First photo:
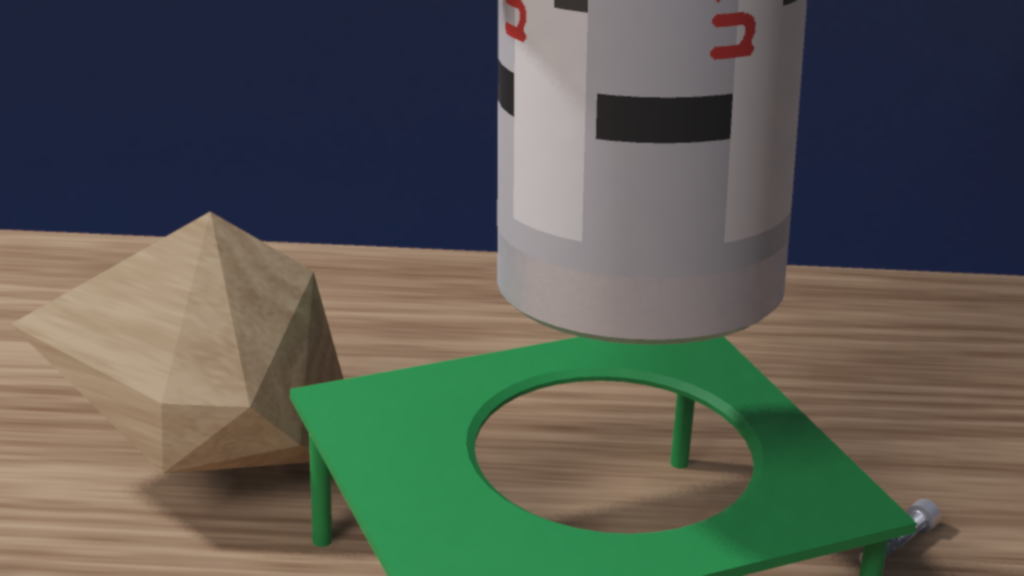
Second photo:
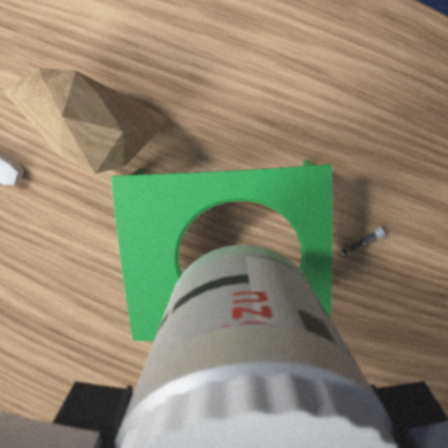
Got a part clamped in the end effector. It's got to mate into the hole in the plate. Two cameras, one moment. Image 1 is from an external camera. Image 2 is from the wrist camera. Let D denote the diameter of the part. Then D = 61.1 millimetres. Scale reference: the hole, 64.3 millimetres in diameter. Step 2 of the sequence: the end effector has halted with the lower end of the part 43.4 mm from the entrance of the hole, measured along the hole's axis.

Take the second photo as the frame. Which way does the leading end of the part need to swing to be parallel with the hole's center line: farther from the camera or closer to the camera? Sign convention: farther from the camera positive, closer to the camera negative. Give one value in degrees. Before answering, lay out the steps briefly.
Leading end at [242, 311]
50 mm back along its center line: [247, 369]
If it were straight, that would be at [245, 383]
The difference has a component of 12.8 px closer to the camera
At about 2.34 px/mm, that's 12.8 / 2.34 = 5.5 mm
Its rear end leans asin(5.5 / 50) = 6° that way, so its leading end points farther from the camera
=> -6
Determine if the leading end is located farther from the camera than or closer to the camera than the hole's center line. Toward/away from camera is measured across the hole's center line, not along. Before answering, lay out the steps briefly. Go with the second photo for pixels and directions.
The second photo: leading end at [242, 311], hole at [240, 260]
The first photo: leading end at [640, 290], hole at [614, 444]
Let g be the gap along the axis, d the offset away from the second photo's camera, and s the offset to the right in the second photo
s ≈ 0.0 mm
In the second photo it looks 22.3 mm out along the axis: 0.38 g + 0.93 d = 22.3
In the first photo it looks 33.1 mm out along the axis: 0.83 g - 0.49 d + 0.26 s = 33.1
Solving: g = 43.5 mm, d = 6.2 mm
=> Farther
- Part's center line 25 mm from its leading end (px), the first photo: [644, 179]
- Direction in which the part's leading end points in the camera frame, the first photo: [-0.01, 0.93, 0.38]
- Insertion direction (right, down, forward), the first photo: [-0.03, 0.88, 0.47]
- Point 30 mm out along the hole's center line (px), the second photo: [241, 285]
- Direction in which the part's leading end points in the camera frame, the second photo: [0.01, 0.06, 1.00]
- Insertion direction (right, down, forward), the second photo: [0.02, -0.05, 1.00]
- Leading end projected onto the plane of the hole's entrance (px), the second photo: [240, 271]
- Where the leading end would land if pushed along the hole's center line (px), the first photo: [626, 458]
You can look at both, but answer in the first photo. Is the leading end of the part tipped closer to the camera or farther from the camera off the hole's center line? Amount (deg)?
6 degrees closer
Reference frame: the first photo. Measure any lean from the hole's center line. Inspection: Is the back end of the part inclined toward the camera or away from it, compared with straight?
The back end is inclined 6° away from the camera.
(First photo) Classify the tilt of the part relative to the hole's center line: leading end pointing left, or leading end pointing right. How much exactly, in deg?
2 degrees right
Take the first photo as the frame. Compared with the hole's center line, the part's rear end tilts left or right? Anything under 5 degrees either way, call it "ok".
ok
